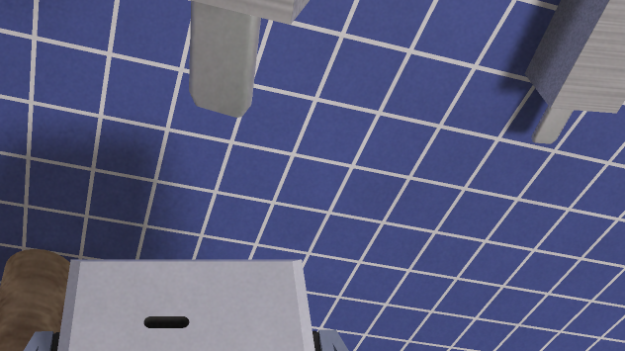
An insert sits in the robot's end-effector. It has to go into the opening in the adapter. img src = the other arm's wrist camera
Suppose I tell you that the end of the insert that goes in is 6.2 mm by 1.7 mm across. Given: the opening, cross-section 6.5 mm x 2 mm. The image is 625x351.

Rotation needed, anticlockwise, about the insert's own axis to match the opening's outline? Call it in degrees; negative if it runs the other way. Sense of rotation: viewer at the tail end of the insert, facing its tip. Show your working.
Across its tip, its midline runs from [195, 101] to [243, 115]
Matched to the opening, that would run from [193, 107] to [244, 108]
So it's rolled about 25° clockwise
Answer: 25
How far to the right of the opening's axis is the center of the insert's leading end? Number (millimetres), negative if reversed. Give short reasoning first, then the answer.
Tip at [219, 108], opening at [166, 322]
Gap along the axis ≈ 38.4 mm
Pushed straight in, it lands at [208, 327]
Its miss has a component of 41.9 px to the right
Scale that way ≈ 6.99 px/mm
Offset = 41.9 / 6.99 = 6.0 mm
Answer: 6.0
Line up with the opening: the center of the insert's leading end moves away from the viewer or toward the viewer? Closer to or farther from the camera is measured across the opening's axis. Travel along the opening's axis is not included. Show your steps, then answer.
Tip at [219, 108], opening at [166, 322]
Gap along the axis ≈ 38.4 mm
Pushed straight in, it lands at [208, 327]
Its miss has a component of 5.0 px toward the viewer
Scale that way ≈ 5.91 px/mm
Offset = 5.0 / 5.91 = 0.8 mm
Answer: away
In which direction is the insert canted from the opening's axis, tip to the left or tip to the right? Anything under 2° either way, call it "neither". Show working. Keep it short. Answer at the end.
Tip at [219, 108]
10 mm back along its center line: [226, 4]
If it were straight, that would be at [224, 9]
The difference has a component of 2.5 px to the right
At about 12.1 px/mm, that's 2.5 / 12.1 = 0.2 mm
Its tail end leans asin(0.2 / 10) = 1° that way, so its tip points to the left
Answer: neither
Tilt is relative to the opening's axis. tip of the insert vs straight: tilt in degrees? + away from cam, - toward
-5°
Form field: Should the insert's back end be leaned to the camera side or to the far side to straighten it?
The back end should be leaned 5° to the camera side.
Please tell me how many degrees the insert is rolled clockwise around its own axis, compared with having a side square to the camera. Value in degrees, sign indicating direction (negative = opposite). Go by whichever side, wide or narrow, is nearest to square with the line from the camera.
21
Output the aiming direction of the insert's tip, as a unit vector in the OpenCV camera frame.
[-0.05, 0.68, 0.73]
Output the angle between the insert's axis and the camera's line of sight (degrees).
57
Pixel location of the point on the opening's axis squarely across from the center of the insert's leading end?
[155, 101]
